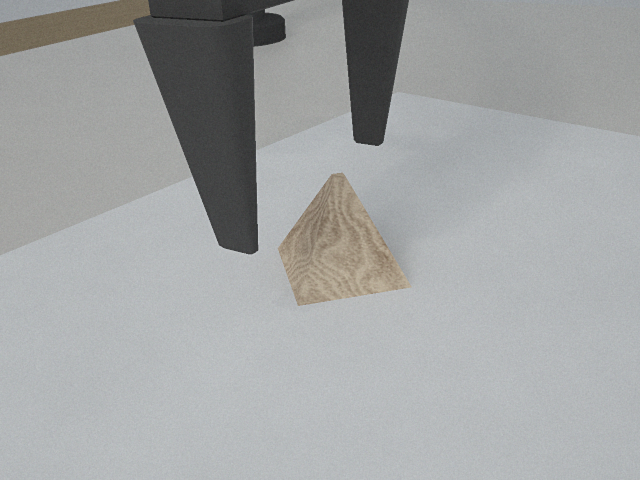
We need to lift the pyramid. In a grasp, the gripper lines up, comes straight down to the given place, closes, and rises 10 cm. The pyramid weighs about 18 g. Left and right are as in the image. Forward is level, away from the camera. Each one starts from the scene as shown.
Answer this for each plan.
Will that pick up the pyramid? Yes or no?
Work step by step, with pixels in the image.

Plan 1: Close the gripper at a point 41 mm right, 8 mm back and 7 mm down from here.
Open fingertips: (371, 274) and (461, 162)
Their height above the table: 27 mm
Way in: clear.
Between the pads: nothing. They close 12 mm to the side of it.
Answer: No

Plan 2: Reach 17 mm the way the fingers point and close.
Open fingertips: (246, 291) and (366, 179)
Their height above the table: 17 mm
Way in: clear.
The fingers overlap it by 23 mm from their tips.
They meet a corner or a slope.
That's too steep for friction to hold.
Answer: No
